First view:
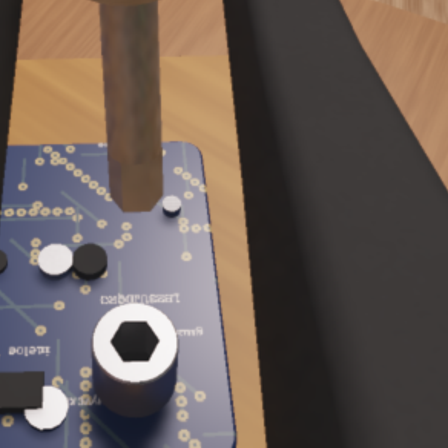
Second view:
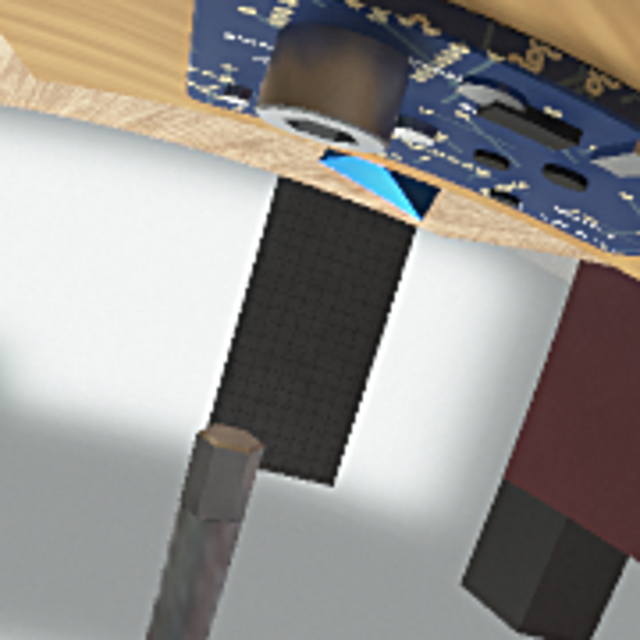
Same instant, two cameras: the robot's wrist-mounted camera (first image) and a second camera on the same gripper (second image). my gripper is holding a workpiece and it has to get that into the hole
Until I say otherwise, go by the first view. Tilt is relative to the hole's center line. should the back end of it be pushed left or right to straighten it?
right
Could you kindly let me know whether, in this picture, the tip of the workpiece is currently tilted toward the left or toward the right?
The tip is tilted toward the right.
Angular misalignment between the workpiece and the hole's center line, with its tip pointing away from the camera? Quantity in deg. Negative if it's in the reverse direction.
-9
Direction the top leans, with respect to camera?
Away from the camera.
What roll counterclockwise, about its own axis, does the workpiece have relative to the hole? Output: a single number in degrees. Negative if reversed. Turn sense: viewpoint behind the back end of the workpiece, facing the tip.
-2
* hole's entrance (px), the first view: (135, 341)
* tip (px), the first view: (136, 198)
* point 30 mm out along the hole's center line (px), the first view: (136, 233)
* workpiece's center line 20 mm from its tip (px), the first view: (132, 91)
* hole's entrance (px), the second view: (321, 131)
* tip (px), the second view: (232, 435)
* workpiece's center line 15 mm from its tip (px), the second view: (203, 541)
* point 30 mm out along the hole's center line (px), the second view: (252, 366)
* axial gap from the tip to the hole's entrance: 39 mm
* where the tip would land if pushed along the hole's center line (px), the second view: (321, 131)
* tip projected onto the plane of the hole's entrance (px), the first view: (135, 341)
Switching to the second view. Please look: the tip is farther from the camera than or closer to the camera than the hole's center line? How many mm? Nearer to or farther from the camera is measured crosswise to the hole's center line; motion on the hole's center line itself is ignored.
0 mm
